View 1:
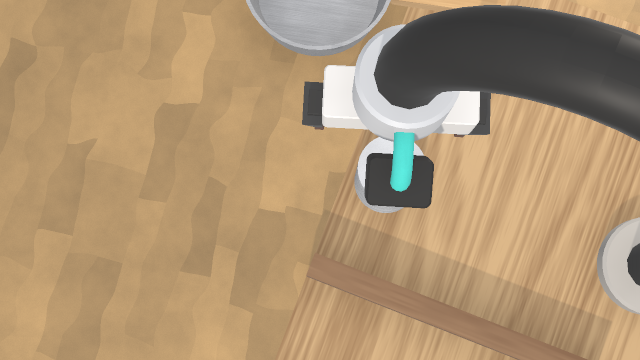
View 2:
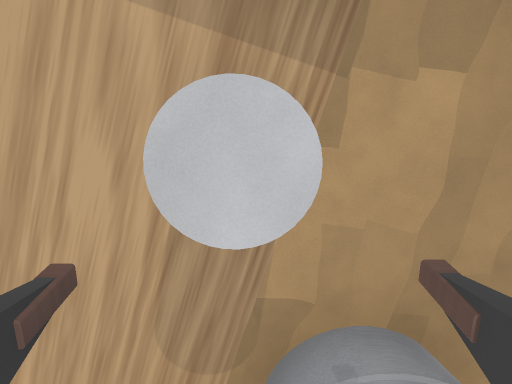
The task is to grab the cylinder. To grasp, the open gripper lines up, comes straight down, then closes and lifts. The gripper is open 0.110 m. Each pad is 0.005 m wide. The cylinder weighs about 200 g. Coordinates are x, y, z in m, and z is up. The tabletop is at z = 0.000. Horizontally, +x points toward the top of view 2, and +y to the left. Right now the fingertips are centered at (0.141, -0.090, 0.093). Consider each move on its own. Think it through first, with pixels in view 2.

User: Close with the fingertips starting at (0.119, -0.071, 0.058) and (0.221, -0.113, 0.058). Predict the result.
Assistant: Open fingertips: (205, 278) and (311, 18)
Their height above the table: 0.058 m
Way in: clear.
The fingers overlap it by 0.023 m from their tips.
Width at the pads: 0.058 m
Once gripped, the pads press on it about 10° from head-on.
Weight: about 200 g
Center of mass: (236, 147), 0.007 m horizontally from the middle of where it's gripped
The pads can hold that.
Answer: It's held firmly, and lifts cleanly.

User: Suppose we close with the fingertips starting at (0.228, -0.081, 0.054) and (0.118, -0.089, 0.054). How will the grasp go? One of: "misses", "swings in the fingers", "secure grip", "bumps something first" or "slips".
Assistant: Open fingertips: (223, 0) and (247, 276)
Their height above the table: 0.054 m
Way in: clear.
The fingers overlap it by 0.026 m from their tips.
Width at the pads: 0.058 m
Once gripped, the pads press on it head-on.
Weight: about 200 g
Center of mass: (236, 147), 0.002 m horizontally from the middle of where it's gripped
The pads can hold that.
Answer: secure grip

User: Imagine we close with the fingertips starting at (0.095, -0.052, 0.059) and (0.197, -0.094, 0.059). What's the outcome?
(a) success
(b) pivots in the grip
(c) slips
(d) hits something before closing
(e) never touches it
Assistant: Open fingertips: (163, 329) and (257, 89)
Their height above the table: 0.059 m
Way in: a finger hits the cylinder at (271, 91).
Answer: d

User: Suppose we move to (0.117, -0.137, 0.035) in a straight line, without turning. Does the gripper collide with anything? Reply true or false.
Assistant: Path of the gripper's tip: (249, 272) to (345, 259)
Height above the table: 0.093 m to 0.035 m
Nothing is in the way.
Answer: false

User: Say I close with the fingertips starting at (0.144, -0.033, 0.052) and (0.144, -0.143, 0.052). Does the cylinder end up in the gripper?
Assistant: Open fingertips: (112, 220) and (372, 218)
Their height above the table: 0.052 m
Way in: clear.
The fingers overlap it by 0.029 m from their tips.
They meet a corner or a slope.
That's too steep for friction to hold.
Answer: No.

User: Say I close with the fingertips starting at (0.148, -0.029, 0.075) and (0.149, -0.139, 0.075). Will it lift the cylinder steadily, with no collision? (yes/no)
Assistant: Open fingertips: (79, 229) and (383, 227)
Their height above the table: 0.075 m
Way in: clear.
The fingers overlap it by 0.006 m from their tips.
They meet a corner or a slope.
That's too steep for friction to hold.
Answer: no
